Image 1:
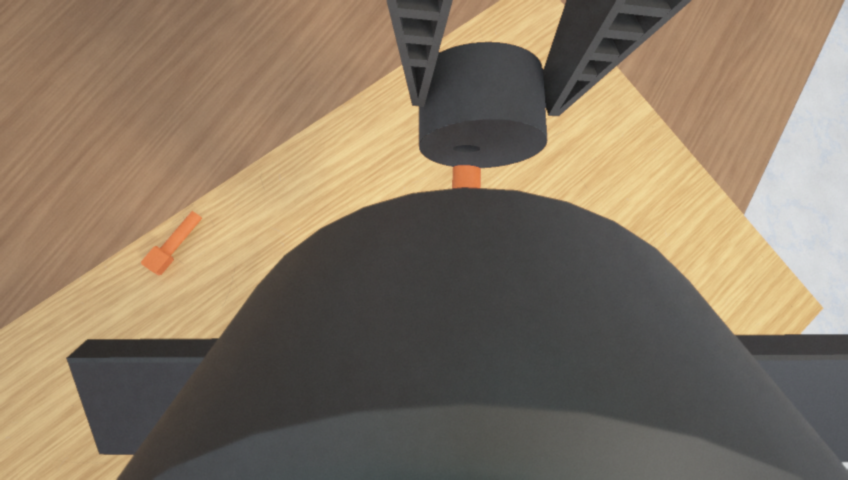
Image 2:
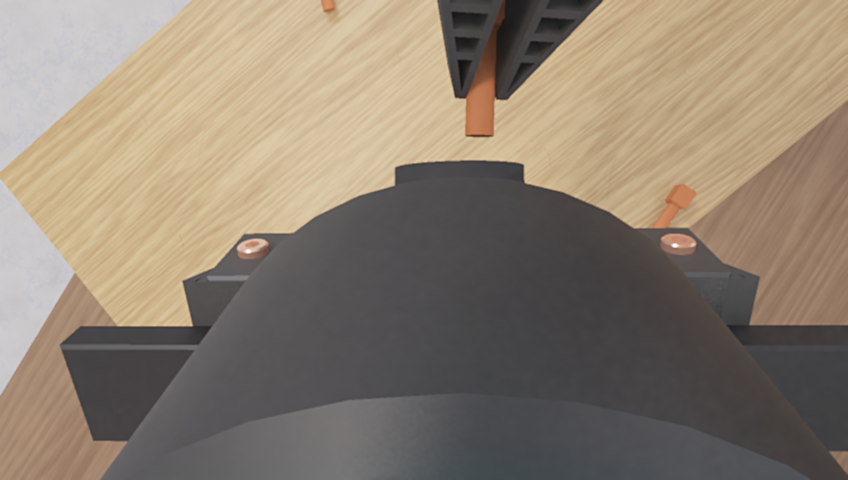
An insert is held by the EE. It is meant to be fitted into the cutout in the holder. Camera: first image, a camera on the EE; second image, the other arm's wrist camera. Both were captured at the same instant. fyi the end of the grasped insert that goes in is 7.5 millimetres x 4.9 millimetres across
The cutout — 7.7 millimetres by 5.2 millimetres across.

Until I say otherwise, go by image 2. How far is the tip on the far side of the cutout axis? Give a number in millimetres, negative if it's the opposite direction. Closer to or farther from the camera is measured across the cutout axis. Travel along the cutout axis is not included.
-5.0

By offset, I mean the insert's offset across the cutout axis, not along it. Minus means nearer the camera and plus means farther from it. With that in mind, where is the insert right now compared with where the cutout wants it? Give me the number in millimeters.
-5.0 mm

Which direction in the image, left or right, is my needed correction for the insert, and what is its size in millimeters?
Left, 1.8 mm

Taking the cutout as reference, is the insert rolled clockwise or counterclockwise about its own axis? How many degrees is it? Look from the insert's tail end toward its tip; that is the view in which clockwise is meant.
0°

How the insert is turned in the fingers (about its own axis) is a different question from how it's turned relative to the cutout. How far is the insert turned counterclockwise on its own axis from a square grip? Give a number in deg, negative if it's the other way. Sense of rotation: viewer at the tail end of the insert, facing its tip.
-14

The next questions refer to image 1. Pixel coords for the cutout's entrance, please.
(466, 148)

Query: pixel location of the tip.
(466, 168)

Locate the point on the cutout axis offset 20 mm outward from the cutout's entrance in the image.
(469, 219)

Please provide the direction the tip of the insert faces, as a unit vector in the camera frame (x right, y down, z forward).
[0.03, -0.97, 0.24]

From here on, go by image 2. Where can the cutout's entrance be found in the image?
(473, 167)

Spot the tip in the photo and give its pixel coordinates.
(479, 136)

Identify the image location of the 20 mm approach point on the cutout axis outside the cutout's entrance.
(472, 93)

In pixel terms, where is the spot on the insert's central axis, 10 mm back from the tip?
(480, 97)

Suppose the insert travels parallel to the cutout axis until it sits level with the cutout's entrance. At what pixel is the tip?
(479, 165)

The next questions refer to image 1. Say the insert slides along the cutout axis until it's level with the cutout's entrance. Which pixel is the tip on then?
(465, 141)
